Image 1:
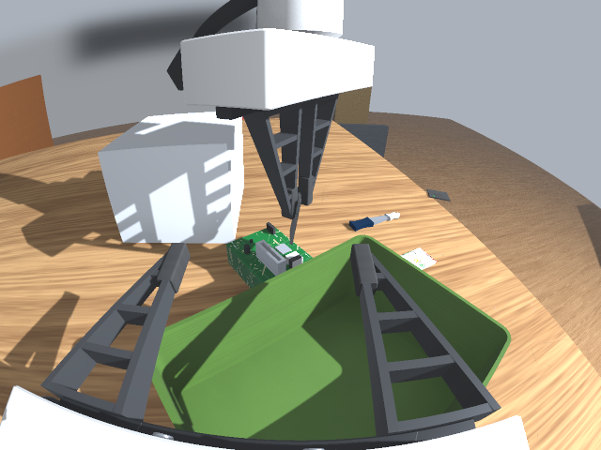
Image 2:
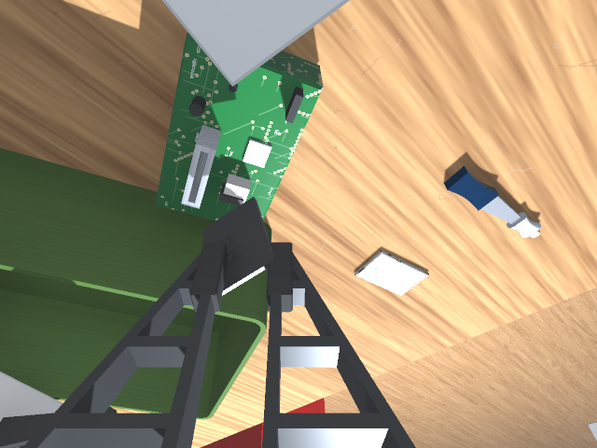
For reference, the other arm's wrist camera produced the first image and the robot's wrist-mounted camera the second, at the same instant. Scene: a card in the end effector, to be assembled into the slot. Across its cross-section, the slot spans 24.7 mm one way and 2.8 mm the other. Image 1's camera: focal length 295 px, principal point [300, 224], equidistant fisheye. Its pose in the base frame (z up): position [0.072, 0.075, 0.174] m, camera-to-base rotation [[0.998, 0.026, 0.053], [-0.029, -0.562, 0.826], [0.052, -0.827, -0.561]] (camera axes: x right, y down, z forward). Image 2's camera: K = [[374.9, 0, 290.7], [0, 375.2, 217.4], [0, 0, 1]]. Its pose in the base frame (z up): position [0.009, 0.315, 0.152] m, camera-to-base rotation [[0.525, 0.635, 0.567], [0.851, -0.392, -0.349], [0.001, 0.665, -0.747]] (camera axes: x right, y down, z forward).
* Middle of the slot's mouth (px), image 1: [270, 251]
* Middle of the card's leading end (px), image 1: [290, 237]
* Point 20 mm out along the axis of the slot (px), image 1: [270, 228]
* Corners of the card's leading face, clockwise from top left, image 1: [289, 231], [292, 231], [292, 245], [289, 244]
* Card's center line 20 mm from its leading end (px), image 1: [296, 212]
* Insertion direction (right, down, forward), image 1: [-0.05, 0.83, 0.56]
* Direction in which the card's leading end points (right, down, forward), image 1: [-0.19, 0.92, 0.35]
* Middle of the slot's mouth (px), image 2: [197, 178]
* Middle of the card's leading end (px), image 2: [228, 214]
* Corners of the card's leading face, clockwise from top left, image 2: [201, 229], [253, 196], [256, 199], [205, 232]
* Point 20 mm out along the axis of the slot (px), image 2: [186, 213]
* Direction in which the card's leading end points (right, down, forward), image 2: [-0.27, -0.65, 0.71]
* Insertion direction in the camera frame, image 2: [0.00, -0.67, 0.75]
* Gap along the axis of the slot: 9 mm
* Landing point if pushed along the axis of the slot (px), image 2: [231, 199]
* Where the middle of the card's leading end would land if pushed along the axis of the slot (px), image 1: [290, 247]
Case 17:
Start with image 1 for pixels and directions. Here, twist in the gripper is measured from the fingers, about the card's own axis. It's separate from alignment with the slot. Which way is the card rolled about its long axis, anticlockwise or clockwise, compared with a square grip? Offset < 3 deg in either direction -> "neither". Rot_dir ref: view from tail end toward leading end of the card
Anticlockwise
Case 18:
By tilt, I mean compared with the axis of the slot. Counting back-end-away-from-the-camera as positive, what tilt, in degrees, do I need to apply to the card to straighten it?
-12.7 degrees
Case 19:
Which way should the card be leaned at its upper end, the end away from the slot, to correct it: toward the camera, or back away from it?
Toward the camera
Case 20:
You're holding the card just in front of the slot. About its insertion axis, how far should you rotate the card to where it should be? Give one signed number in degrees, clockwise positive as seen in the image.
-39.0°
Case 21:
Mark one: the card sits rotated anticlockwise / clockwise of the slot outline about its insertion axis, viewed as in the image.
clockwise
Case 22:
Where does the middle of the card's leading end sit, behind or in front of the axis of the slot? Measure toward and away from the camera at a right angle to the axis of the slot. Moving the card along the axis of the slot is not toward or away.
Behind
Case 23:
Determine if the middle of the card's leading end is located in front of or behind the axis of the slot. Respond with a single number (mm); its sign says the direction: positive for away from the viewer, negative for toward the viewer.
4
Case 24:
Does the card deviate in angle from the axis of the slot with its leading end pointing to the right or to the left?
Left
